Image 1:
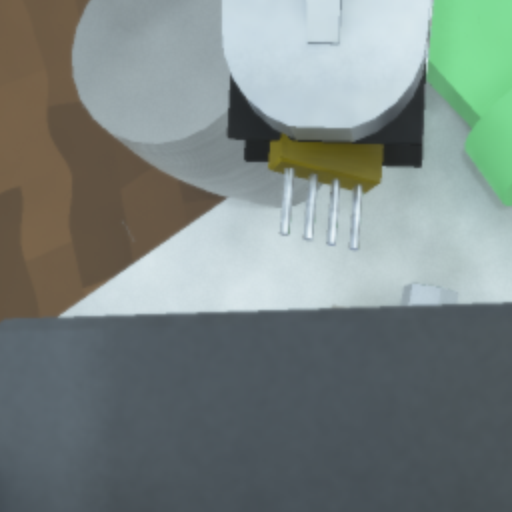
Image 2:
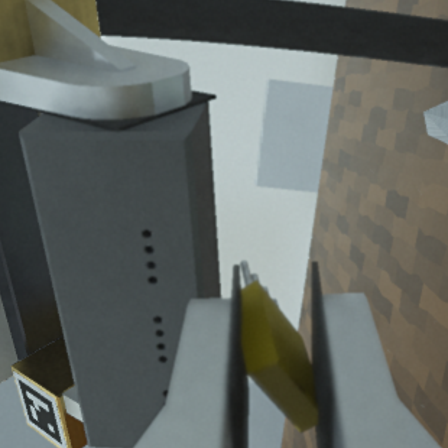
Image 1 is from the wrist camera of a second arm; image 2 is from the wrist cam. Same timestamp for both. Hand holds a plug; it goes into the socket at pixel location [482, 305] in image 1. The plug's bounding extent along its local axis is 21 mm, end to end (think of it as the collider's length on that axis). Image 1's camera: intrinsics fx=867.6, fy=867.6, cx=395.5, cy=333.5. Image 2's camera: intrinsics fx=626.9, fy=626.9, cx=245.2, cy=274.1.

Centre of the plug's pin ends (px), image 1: (319, 241)
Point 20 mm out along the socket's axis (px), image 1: (475, 59)
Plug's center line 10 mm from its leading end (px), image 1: (327, 150)
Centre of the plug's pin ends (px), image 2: (259, 282)
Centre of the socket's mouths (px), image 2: (160, 340)
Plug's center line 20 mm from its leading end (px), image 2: (288, 391)
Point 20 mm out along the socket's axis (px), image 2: (126, 433)
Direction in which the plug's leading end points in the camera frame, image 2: [-0.14, -0.56, 0.81]
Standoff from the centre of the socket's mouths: 7.1 mm
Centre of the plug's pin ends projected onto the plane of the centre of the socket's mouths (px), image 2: (263, 256)
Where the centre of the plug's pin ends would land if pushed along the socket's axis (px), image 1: (322, 312)
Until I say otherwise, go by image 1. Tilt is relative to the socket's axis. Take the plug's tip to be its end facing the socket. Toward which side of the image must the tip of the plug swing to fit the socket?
Right
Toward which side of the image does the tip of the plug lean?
Left
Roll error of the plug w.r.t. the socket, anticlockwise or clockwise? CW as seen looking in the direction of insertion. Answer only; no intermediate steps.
Anticlockwise
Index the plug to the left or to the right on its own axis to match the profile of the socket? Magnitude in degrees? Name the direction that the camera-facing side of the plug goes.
Left, 30 degrees
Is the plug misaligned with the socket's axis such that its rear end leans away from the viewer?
Yes
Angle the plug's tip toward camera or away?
away
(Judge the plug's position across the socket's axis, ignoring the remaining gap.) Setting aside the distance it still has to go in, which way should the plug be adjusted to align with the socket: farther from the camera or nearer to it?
Nearer
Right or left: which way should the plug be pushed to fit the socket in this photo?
It should be pushed to the right.
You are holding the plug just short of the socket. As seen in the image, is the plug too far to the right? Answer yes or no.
No
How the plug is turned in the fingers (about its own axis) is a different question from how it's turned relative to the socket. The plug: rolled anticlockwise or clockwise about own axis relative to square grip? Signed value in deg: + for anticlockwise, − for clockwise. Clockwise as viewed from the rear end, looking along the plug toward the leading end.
28
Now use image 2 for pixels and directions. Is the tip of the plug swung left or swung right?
It's swung left.
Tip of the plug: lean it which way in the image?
Right
